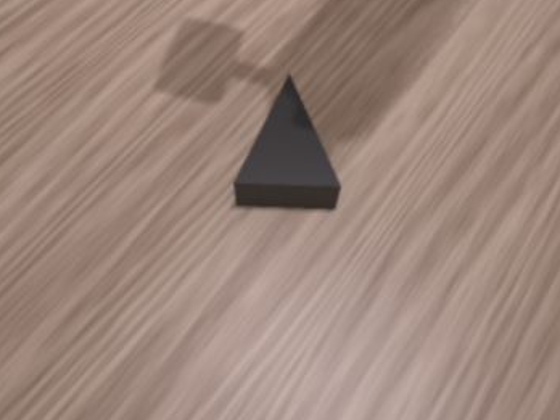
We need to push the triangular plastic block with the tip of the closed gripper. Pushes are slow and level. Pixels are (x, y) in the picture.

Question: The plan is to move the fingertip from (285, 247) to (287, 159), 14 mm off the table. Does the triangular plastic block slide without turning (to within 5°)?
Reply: Yes.
